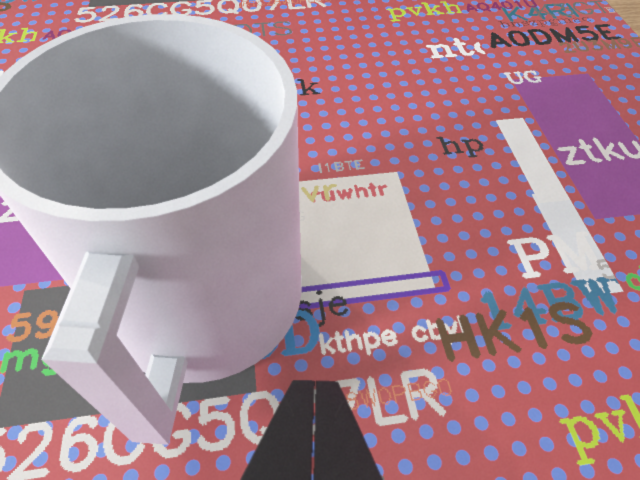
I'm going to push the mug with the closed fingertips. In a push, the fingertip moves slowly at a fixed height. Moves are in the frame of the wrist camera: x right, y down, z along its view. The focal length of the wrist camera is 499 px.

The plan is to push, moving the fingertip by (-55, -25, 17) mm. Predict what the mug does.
It slides, and turns clockwise by about 15° (seen from above).

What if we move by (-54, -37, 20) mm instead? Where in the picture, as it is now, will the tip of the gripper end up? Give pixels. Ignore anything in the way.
(142, 251)

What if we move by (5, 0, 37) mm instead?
(331, 356)

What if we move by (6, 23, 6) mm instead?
(336, 462)

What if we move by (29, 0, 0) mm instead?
(423, 388)
